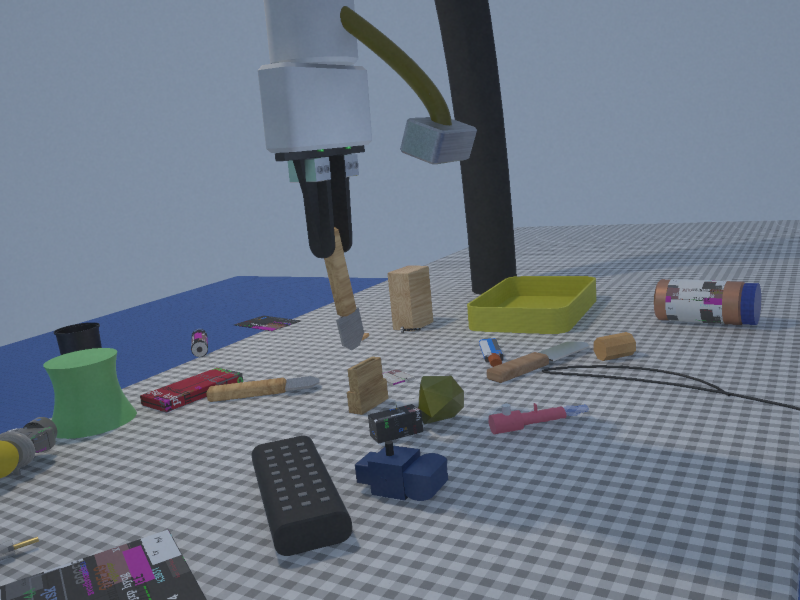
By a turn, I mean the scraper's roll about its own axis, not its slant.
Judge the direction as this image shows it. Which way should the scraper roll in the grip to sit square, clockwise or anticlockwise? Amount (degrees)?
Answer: 2° anticlockwise
